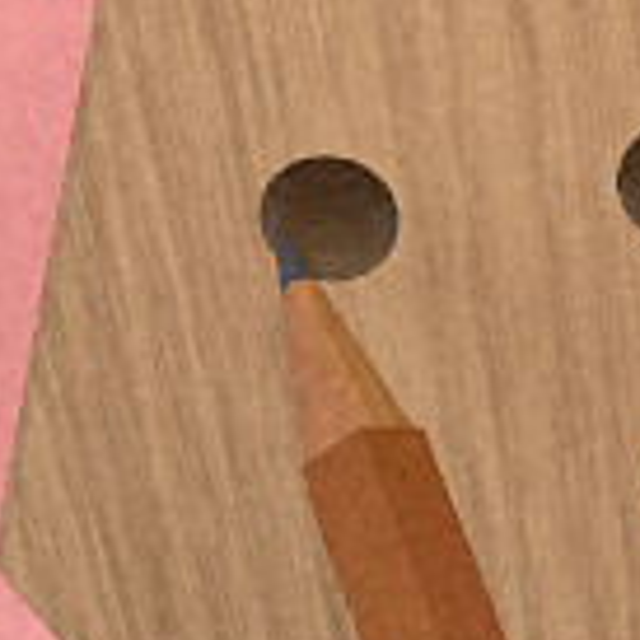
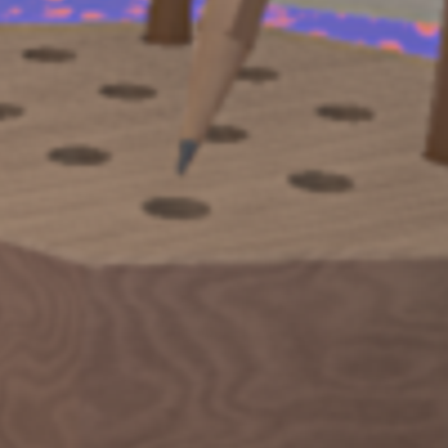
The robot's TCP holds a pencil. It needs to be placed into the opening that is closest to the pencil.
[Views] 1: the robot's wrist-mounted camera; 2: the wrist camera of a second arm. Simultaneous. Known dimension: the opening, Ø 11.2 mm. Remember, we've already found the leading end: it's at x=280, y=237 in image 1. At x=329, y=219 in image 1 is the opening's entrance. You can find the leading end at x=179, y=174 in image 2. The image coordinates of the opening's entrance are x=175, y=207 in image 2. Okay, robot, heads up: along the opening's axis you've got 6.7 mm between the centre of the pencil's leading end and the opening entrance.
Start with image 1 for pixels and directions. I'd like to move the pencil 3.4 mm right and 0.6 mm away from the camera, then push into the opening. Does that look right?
Not yet. Swing the pencil's tail end 26 degrees left and 24 degrees towards the camera, pivoting on its leading end. Then make that move, and guide it straight in.

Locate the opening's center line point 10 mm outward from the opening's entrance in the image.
x=319, y=272

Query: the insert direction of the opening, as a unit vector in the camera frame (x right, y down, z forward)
[-0.09, -0.51, 0.86]

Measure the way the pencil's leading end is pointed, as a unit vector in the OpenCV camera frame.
[-0.39, -0.81, 0.44]

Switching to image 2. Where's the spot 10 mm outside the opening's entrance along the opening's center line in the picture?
x=179, y=147

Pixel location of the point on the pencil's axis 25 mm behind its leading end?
x=228, y=25

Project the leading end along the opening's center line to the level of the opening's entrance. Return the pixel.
x=176, y=215

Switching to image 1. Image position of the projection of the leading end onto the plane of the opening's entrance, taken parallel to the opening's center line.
x=288, y=202
